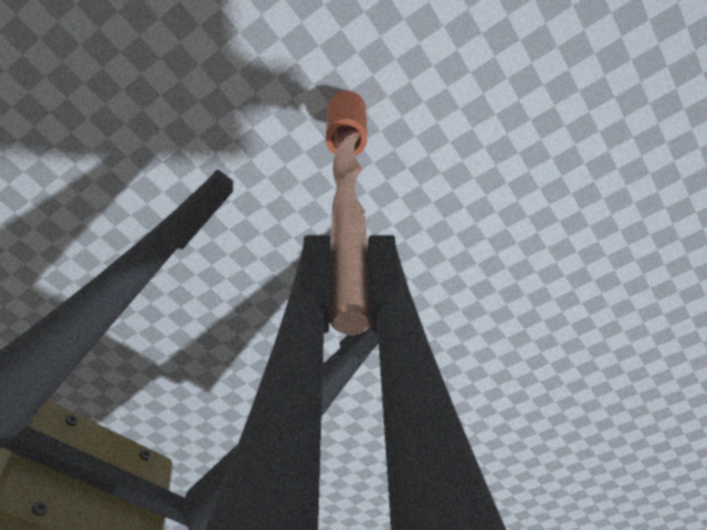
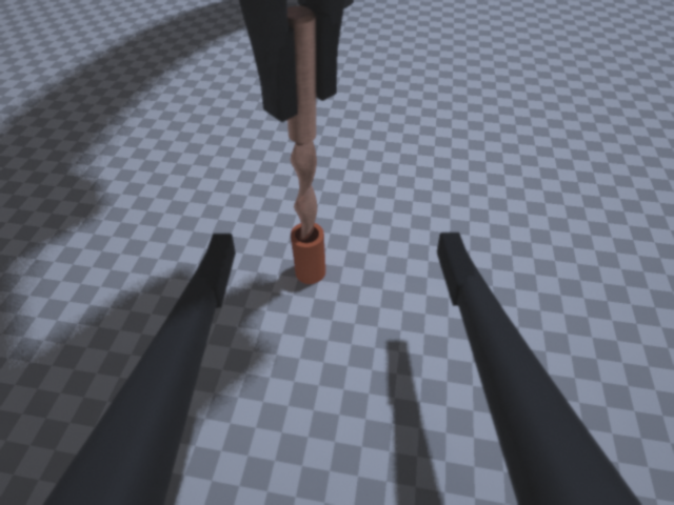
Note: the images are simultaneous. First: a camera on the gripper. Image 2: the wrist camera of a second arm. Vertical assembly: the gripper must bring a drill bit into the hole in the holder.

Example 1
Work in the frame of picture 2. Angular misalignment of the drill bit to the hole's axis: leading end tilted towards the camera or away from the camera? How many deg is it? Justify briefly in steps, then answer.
If it were straight, the drill bit would be seen about 42° from end-on
It's seen about 41° from end-on
Its tail end leans 42 - 41 = 1° towards the camera, so its leading end points away from the camera
Answer: away, 1°
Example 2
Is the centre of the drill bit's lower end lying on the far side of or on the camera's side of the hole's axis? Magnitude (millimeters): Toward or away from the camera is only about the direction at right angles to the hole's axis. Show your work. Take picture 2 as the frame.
Picture 2: leading end at (306, 232), hole at (307, 234)
Picture 1: leading end at (347, 137), hole at (346, 139)
Let g be the gap along the axis, d the offset away from picture 2's camera, and s the offset to the right in picture 2
s ≈ -0.2 mm
In picture 2 it looks 0.6 mm out along the axis: 0.66 g + 0.75 d = 0.6
In picture 1 it looks -0.4 mm out along the axis: 0.42 g - 0.73 d + 0.55 s = -0.4
Solving: g = 0.3 mm, d = 0.6 mm
Answer: far side, 0.6 mm
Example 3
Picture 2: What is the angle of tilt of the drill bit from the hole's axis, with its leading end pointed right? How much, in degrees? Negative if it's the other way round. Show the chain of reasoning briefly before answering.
Leading end at (306, 232)
50 mm back along its center line: (302, 133)
If it were straight, that would be at (296, 131)
The difference has a component of 5.5 px right
At about 3.05 px/mm, that's 5.5 / 3.05 = 1.8 mm
Its tail end leans asin(1.8 / 50) = 2° that way, so its leading end points left
Answer: -2
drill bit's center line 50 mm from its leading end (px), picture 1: (348, 223)
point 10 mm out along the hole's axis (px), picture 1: (346, 152)
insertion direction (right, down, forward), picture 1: [0.00, -0.59, 0.81]
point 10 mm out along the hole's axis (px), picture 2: (305, 217)
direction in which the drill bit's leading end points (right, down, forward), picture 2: [-0.03, 0.62, 0.79]
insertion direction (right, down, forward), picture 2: [0.01, 0.63, 0.78]
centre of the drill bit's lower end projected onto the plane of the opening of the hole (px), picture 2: (306, 233)
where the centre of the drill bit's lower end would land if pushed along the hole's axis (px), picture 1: (347, 137)
